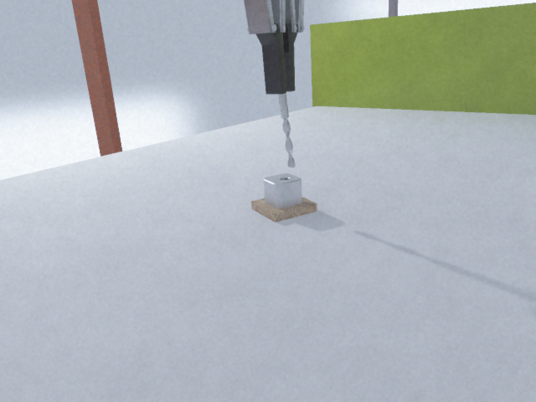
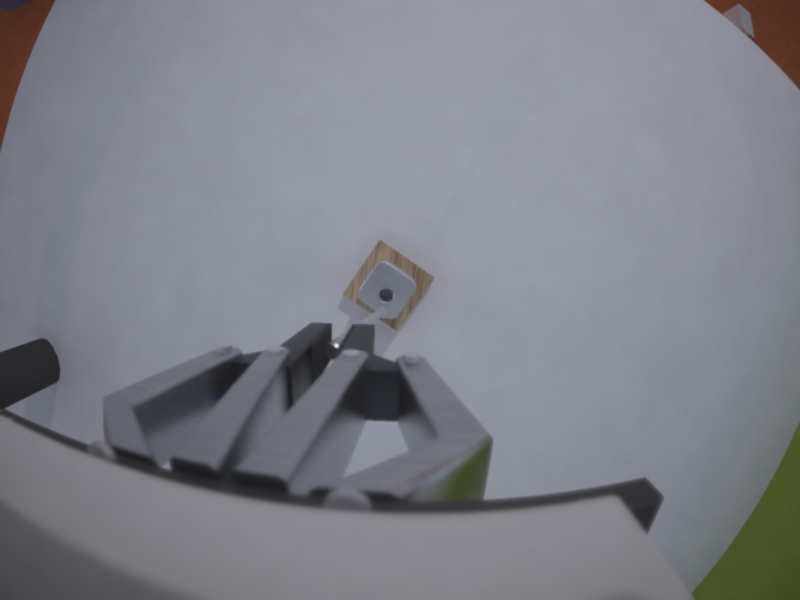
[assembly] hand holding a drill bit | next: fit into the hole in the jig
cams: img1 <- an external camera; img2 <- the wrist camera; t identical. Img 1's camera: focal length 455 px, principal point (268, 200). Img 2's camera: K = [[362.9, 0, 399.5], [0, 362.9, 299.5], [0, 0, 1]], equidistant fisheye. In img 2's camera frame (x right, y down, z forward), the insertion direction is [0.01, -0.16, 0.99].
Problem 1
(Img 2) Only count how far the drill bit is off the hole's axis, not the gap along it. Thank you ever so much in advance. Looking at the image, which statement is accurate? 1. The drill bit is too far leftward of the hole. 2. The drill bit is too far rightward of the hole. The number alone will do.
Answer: 1
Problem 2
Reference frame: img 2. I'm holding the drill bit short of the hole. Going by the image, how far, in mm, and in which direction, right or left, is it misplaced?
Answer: 1 mm, left
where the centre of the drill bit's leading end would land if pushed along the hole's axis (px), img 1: (292, 179)
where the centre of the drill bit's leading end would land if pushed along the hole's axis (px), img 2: (384, 308)
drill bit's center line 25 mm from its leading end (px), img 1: (287, 138)
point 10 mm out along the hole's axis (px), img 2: (385, 298)
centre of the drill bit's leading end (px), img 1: (291, 166)
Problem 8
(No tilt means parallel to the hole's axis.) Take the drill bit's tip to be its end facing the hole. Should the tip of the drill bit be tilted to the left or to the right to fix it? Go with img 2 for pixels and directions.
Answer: The tip should be tilted to the left.
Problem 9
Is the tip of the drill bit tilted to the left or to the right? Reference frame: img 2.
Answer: The tip is tilted to the right.
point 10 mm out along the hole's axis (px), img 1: (284, 167)
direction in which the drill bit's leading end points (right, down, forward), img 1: [0.15, 0.88, 0.46]
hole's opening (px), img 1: (284, 178)
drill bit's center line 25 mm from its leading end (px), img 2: (371, 321)
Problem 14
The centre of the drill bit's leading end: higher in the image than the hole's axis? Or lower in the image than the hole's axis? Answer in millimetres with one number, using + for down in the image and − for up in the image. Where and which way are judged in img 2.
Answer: 8
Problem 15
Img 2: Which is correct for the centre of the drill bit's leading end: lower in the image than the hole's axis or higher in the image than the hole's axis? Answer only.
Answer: lower
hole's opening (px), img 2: (386, 295)
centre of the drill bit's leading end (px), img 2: (383, 312)
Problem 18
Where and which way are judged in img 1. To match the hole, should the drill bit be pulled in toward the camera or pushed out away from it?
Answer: Pushed out
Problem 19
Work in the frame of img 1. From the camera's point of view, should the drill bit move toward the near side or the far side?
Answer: Toward the far side.
